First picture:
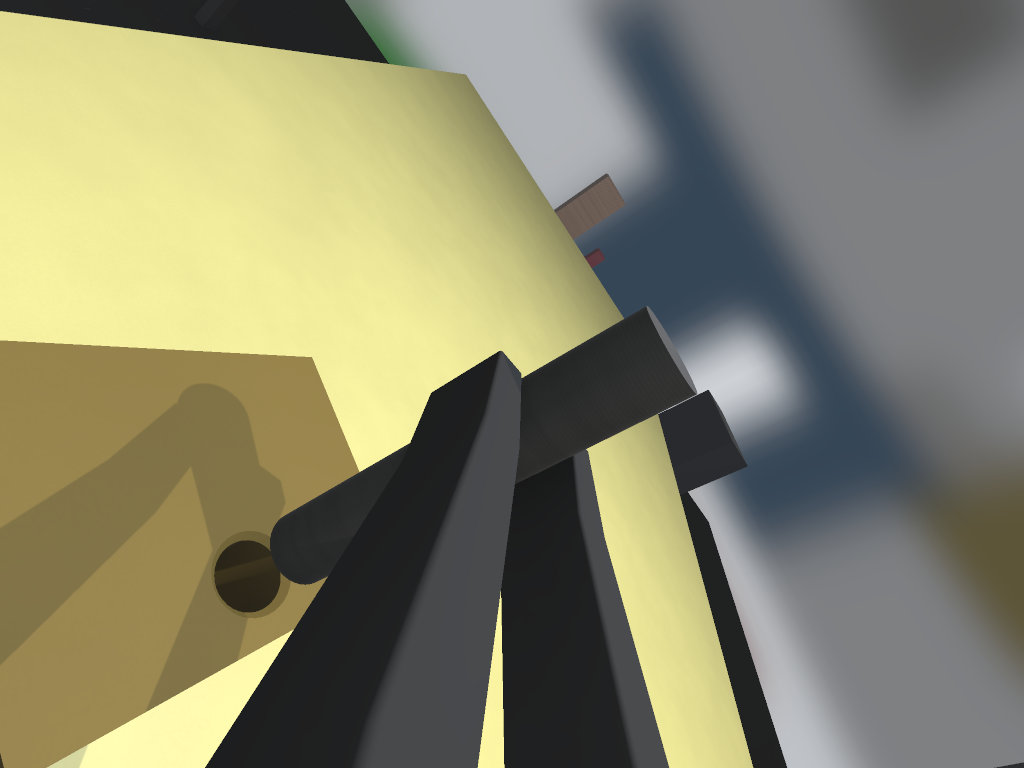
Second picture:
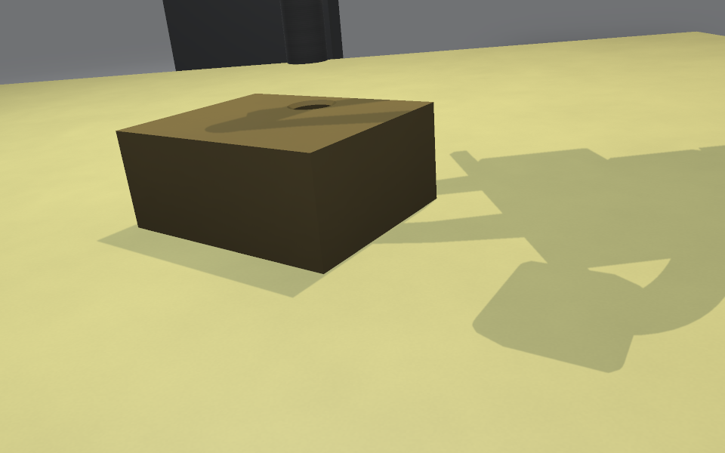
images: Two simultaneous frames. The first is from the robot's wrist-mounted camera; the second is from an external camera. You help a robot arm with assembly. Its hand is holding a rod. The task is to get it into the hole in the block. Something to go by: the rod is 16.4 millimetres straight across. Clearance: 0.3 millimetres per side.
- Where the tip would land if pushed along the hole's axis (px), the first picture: (253, 573)
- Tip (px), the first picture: (302, 547)
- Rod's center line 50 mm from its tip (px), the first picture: (477, 453)
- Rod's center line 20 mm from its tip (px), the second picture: (302, 8)
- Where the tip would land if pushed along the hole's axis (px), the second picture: (312, 104)
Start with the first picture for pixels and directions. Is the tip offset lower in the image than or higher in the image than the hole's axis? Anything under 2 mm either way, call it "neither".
neither
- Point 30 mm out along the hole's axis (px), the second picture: (303, 28)
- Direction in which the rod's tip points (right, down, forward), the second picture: [0.08, 0.92, 0.38]
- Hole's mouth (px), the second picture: (311, 104)
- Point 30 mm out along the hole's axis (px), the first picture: (341, 525)
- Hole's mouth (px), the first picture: (253, 572)
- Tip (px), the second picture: (307, 61)
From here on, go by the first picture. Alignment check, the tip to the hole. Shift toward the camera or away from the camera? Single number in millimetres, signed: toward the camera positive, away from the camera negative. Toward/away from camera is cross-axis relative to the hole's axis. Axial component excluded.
0
